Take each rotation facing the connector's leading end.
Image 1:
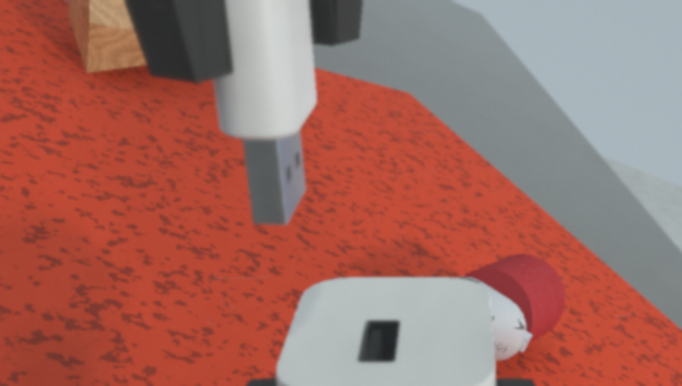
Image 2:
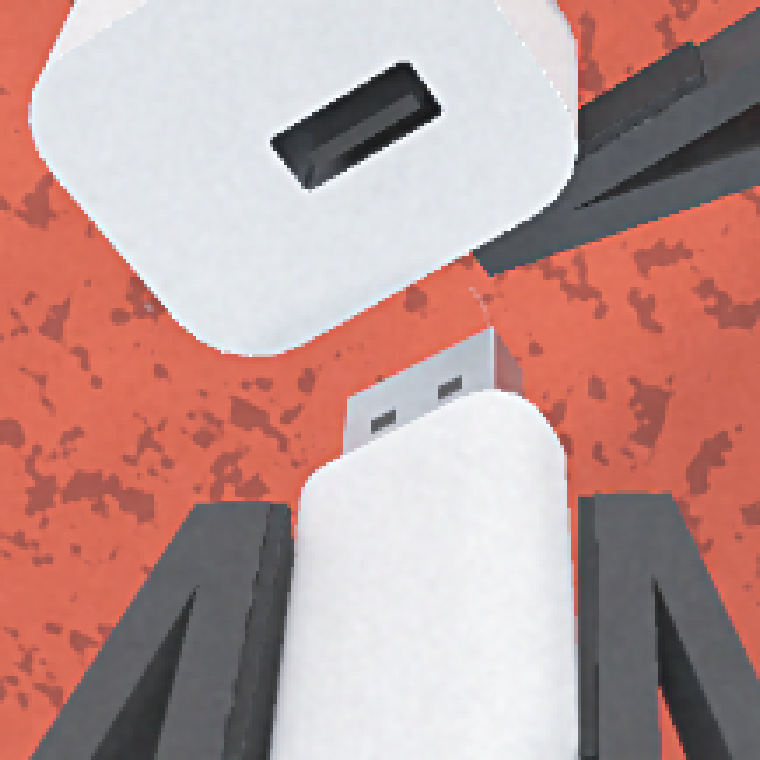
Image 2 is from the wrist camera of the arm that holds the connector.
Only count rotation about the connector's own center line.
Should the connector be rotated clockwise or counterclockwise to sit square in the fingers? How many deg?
27° counterclockwise
